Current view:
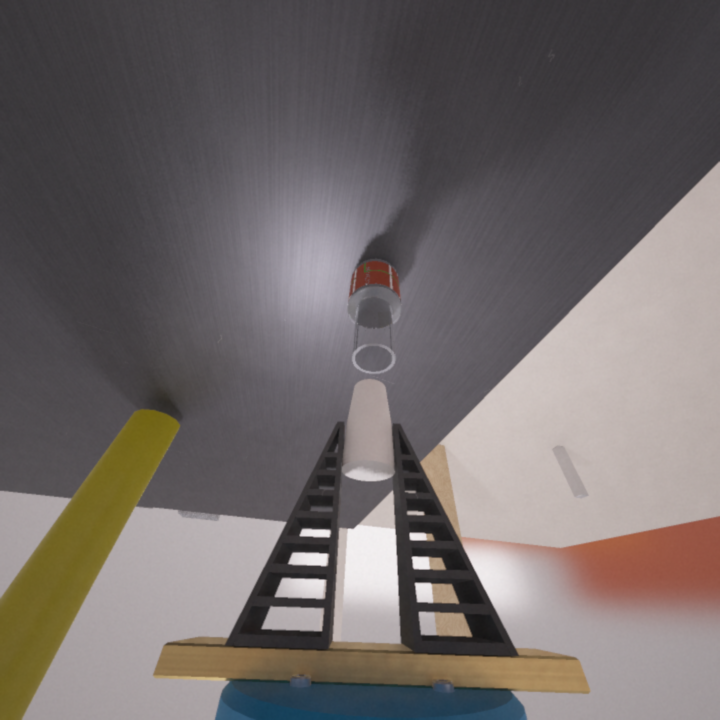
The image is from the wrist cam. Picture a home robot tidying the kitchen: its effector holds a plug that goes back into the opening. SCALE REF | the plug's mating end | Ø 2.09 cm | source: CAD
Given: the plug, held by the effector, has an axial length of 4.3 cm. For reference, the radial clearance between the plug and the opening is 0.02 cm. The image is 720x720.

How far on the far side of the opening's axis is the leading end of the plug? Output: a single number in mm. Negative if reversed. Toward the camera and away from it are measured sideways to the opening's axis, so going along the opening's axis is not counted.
2.4

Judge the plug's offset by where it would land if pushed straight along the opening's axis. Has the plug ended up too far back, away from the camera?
Yes
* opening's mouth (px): (373, 359)
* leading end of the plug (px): (369, 389)
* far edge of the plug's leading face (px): (369, 398)
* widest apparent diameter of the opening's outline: 37 px
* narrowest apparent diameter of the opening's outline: 26 px
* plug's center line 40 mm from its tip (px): (368, 464)
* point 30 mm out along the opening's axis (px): (373, 403)
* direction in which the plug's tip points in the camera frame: [0.05, -0.73, 0.68]

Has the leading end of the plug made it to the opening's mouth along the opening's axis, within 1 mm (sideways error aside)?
no
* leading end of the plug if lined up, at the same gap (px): (373, 386)
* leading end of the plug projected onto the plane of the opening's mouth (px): (370, 362)
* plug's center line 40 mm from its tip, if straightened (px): (368, 464)
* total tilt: 0 deg
